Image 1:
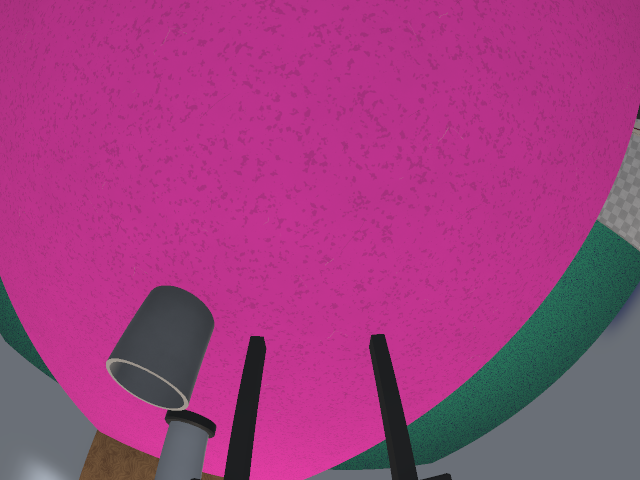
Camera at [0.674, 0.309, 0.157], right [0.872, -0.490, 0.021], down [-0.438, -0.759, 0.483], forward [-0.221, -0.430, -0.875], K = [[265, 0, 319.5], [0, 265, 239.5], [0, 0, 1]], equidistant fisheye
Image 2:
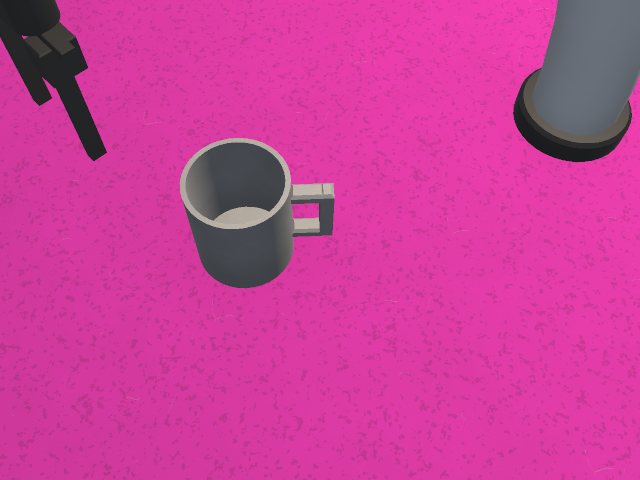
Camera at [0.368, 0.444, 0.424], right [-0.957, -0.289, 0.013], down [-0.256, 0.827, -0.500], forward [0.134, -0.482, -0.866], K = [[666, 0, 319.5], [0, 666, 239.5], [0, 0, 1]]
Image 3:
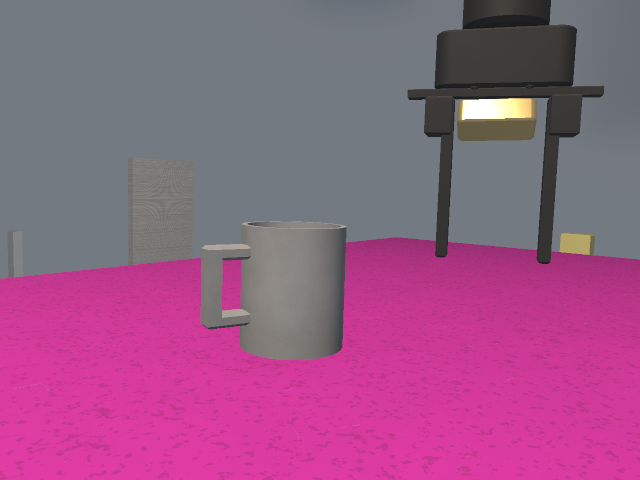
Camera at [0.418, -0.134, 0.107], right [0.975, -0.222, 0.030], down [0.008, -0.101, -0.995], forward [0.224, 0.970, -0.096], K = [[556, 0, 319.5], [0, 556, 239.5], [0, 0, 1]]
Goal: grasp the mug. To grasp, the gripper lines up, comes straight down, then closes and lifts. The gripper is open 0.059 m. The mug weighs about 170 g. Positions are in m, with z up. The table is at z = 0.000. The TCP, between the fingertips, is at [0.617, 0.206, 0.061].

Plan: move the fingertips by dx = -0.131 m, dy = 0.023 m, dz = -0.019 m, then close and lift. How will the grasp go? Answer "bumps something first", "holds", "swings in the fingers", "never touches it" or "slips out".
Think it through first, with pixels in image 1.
Open fingertips: [136, 343] and [194, 352]
Their height above the table: 0.042 m
Way in: a finger hits the mug at [183, 397].
Answer: bumps something first
